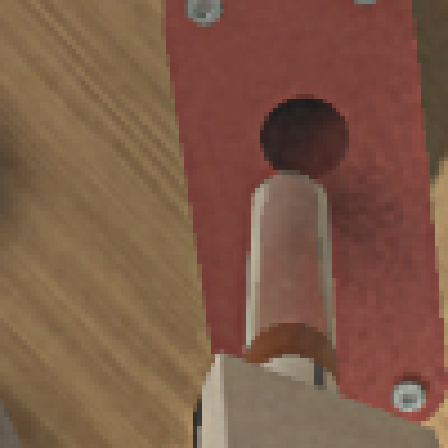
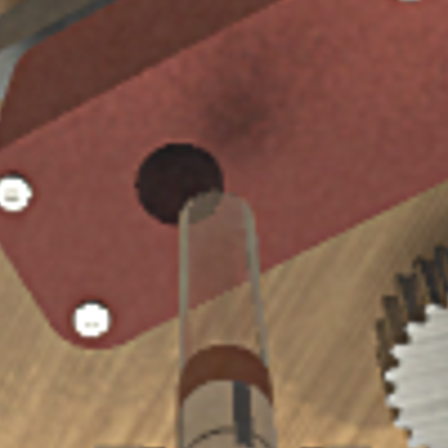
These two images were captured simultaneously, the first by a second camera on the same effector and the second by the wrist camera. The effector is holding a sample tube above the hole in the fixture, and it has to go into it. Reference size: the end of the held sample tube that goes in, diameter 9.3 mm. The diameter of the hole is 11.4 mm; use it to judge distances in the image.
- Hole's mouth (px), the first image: (304, 138)
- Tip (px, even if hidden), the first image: (290, 205)
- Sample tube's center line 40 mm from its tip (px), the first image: (290, 340)
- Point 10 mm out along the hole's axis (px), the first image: (306, 163)
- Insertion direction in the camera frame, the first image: [0.01, -0.48, 0.88]
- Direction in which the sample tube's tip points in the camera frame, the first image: [0.02, -0.48, 0.88]
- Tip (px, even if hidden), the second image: (217, 224)
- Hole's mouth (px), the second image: (180, 184)
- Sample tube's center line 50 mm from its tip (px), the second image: (225, 405)
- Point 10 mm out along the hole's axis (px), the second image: (179, 210)
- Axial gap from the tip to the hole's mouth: 13.8 mm
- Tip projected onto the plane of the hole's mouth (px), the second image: (215, 187)
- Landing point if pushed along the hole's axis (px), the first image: (288, 168)
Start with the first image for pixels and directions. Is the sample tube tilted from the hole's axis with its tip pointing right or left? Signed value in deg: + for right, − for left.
+0.7
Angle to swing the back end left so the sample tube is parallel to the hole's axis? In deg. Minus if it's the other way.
-0.7
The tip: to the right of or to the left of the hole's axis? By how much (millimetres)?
Left, 2.3 mm
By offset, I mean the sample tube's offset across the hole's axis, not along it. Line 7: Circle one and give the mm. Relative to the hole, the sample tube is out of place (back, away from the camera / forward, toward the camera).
Back, away from the camera, 3.9 mm
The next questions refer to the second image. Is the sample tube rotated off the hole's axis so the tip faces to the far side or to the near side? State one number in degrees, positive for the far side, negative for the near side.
-0.6
